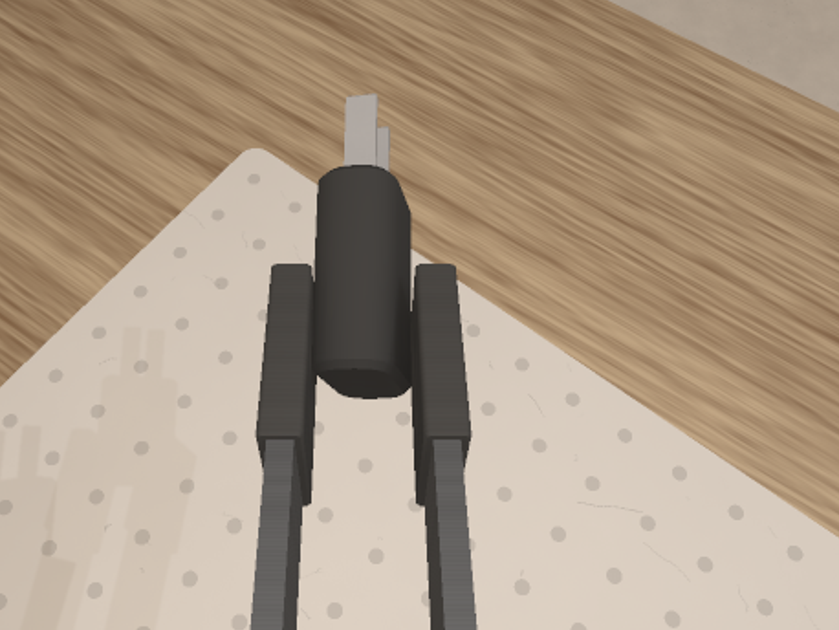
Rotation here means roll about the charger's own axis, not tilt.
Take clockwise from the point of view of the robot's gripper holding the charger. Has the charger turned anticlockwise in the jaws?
yes
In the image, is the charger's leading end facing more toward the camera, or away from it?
away
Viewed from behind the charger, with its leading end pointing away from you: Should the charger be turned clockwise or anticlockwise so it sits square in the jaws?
clockwise
